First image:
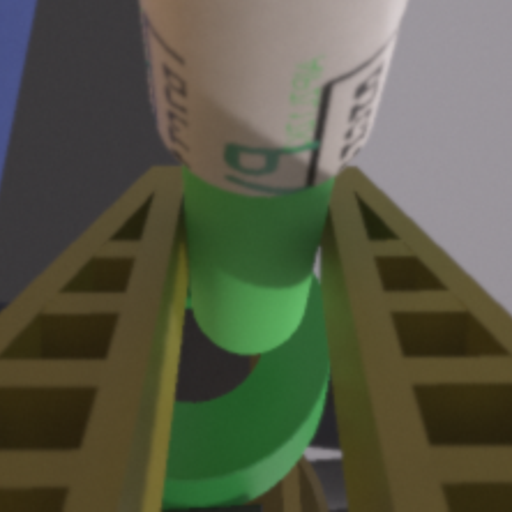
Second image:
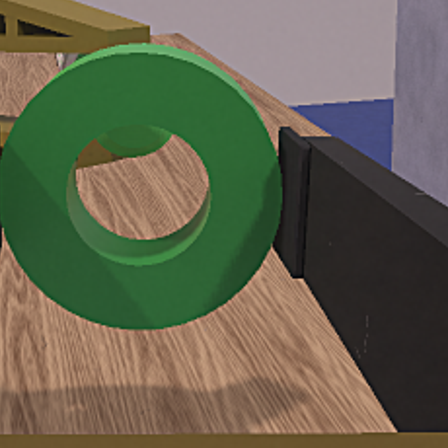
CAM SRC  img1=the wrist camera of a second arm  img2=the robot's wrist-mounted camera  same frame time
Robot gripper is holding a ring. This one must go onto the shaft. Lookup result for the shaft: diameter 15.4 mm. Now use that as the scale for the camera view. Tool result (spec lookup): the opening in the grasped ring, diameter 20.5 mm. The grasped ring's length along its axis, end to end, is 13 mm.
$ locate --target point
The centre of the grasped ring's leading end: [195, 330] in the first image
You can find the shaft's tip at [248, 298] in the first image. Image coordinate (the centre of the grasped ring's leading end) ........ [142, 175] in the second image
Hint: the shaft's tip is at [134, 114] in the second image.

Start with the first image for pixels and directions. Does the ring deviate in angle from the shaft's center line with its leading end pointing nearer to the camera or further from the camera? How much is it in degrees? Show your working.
Leading end at [195, 330]
10 mm back along its center line: [196, 360]
If it were straight, that would be at [196, 350]
The difference has a component of 10.4 px nearer to the camera
At about 6.83 px/mm, that's 10.4 / 6.83 = 1.5 mm
Its tail end leans asin(1.5 / 10) = 9° that way, so its leading end points further from the camera
Answer: further, 9 degrees
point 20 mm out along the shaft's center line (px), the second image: [148, 136]
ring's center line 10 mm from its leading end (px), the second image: [139, 190]
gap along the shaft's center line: 13.0 mm
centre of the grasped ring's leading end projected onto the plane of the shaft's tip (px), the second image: [133, 158]
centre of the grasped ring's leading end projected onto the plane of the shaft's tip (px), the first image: [193, 301]
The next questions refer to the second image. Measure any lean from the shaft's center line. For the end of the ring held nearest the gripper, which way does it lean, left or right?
left
